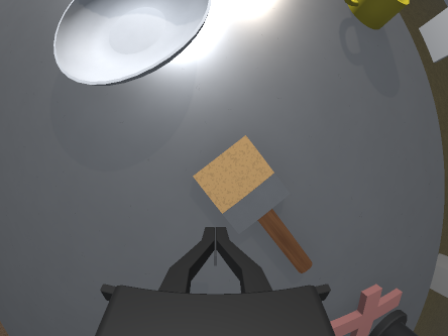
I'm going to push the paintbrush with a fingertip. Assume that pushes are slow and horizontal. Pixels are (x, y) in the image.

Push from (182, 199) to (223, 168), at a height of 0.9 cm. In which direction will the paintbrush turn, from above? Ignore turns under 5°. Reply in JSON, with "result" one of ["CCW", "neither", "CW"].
{"result": "CW"}
